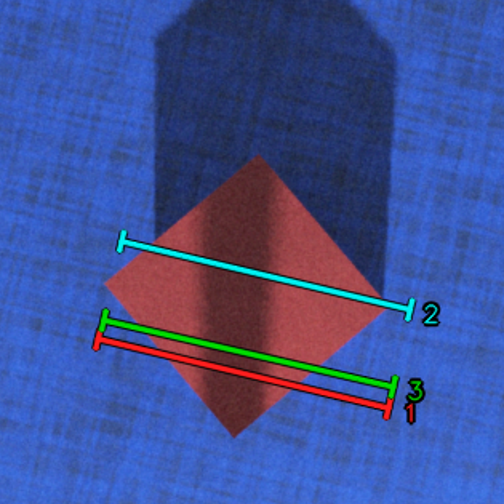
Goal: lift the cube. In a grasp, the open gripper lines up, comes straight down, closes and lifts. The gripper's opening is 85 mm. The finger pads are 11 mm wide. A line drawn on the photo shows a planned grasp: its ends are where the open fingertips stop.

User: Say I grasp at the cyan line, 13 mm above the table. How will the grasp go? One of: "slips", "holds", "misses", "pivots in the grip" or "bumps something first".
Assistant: holds
